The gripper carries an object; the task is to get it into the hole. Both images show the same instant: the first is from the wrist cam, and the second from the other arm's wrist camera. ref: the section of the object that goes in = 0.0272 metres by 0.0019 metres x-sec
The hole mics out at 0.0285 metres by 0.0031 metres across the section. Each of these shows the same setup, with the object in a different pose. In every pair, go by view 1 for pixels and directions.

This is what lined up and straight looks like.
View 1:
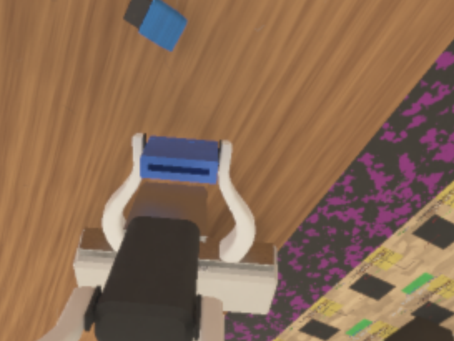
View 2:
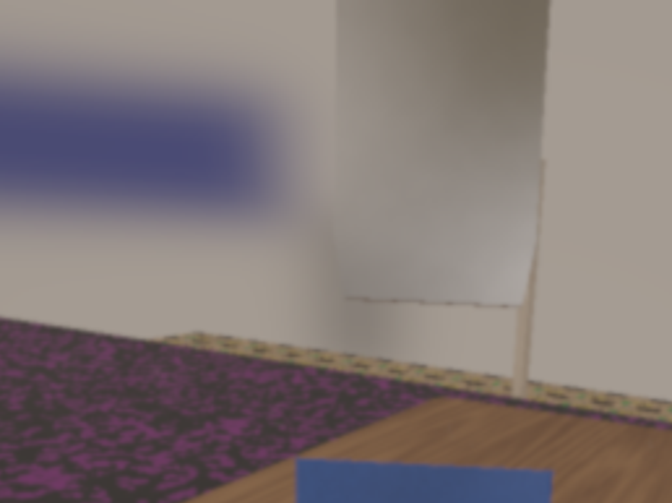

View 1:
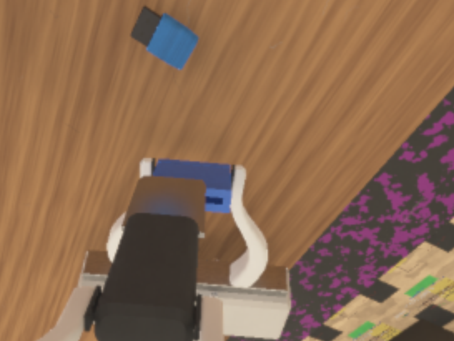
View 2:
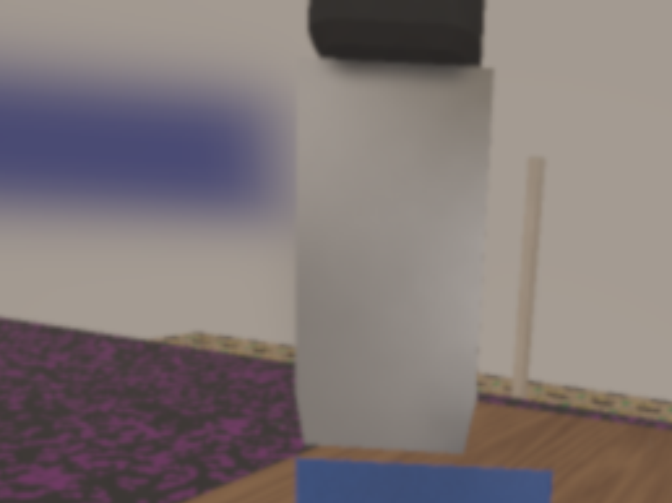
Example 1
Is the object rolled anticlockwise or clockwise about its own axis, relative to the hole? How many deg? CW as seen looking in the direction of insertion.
0 deg

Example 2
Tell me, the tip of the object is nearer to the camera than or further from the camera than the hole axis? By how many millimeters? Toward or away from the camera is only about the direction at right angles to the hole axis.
nearer, 8 mm

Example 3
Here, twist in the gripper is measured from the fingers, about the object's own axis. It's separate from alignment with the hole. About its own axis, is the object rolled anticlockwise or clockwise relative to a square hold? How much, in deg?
0 deg

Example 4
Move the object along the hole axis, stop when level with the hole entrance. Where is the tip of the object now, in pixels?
(173, 176)

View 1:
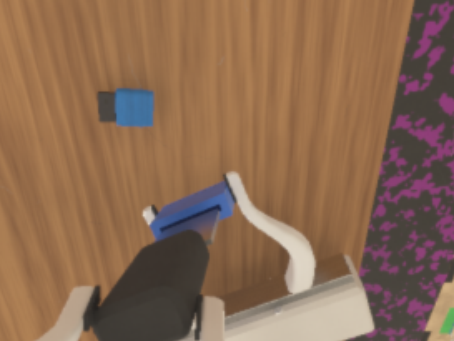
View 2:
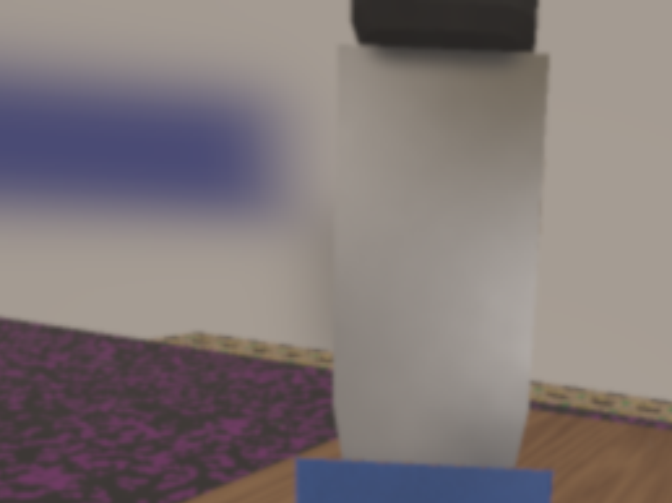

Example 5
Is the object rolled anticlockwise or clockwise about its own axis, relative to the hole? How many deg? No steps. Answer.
0 deg

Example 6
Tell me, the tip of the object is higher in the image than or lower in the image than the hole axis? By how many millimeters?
0 mm

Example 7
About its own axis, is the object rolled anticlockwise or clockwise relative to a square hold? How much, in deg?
anticlockwise, 28 deg

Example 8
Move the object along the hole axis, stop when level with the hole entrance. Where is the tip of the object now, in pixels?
(191, 220)
